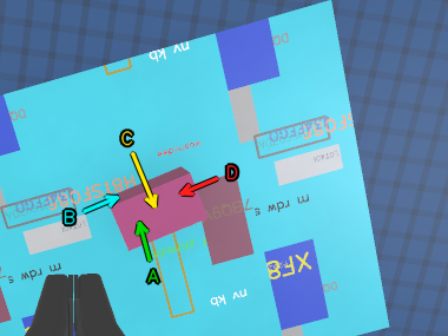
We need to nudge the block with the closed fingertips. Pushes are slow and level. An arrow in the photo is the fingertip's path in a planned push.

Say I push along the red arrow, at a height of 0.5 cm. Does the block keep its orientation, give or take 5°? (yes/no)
yes
